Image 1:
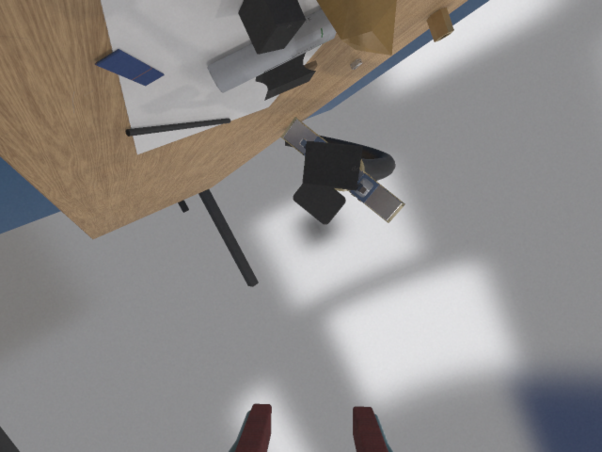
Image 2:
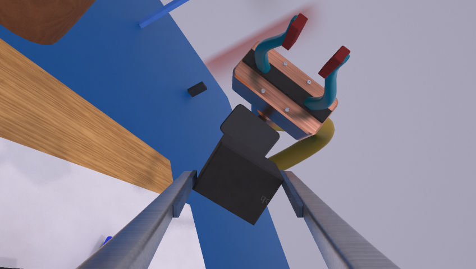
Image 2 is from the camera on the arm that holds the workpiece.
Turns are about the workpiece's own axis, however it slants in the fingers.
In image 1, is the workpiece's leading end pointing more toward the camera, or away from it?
Toward
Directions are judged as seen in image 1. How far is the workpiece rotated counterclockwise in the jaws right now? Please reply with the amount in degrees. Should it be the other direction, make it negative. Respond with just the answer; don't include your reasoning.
32
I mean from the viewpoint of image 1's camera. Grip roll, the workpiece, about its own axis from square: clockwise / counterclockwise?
Counterclockwise
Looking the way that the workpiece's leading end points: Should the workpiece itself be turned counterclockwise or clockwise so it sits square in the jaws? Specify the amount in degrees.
Counterclockwise, 32°
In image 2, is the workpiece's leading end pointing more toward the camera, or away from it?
Away
